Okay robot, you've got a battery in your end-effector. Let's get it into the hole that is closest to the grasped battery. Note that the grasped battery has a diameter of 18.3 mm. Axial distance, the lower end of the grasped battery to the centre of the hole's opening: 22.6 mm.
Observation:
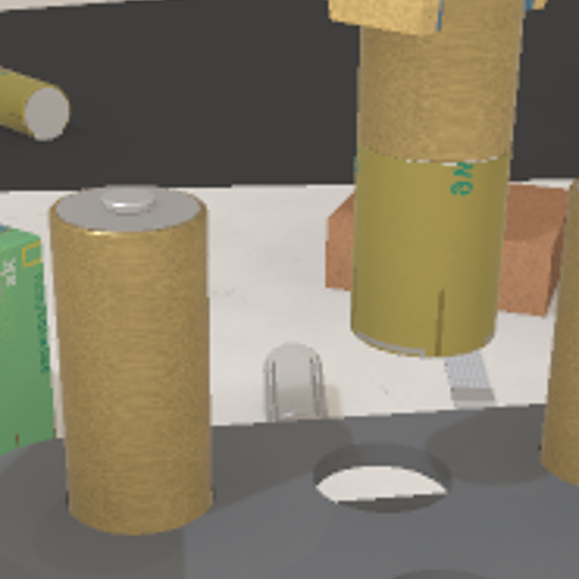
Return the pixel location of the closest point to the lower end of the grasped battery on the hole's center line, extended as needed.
[390, 322]
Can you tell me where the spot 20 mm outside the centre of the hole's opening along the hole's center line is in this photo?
[389, 340]
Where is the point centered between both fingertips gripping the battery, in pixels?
[442, 13]
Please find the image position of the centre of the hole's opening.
[382, 476]
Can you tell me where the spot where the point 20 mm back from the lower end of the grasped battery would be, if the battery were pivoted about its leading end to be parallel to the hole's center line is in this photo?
[432, 175]
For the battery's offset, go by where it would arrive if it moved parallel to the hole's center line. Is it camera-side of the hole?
Yes.
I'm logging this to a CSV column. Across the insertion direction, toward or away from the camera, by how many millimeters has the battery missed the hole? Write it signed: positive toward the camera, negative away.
2.0
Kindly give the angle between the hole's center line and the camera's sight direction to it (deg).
60 degrees
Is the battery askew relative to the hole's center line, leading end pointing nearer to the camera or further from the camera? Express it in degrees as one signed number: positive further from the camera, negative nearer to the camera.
0
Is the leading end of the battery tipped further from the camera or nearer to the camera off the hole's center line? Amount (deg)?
0 degrees
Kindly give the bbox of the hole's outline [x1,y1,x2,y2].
[312, 442, 452, 513]
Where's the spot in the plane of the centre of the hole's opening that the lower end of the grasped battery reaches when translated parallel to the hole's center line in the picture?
[412, 485]
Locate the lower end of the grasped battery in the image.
[422, 329]
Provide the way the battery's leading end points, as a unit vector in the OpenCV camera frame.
[-0.04, 0.90, 0.43]
